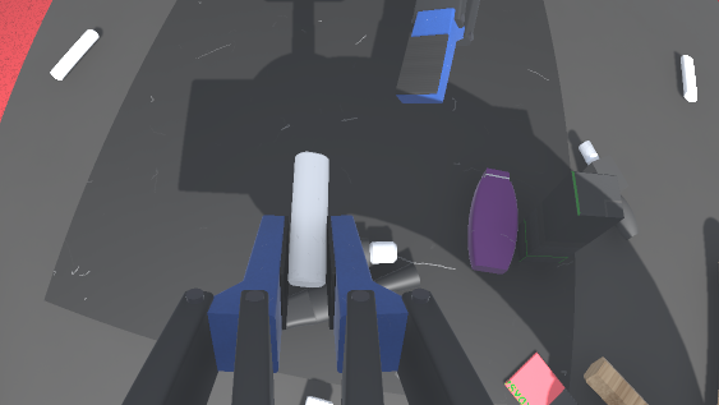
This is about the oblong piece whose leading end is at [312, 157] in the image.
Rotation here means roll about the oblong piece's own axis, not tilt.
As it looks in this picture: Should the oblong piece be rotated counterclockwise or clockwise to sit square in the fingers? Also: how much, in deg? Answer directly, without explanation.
17° counterclockwise
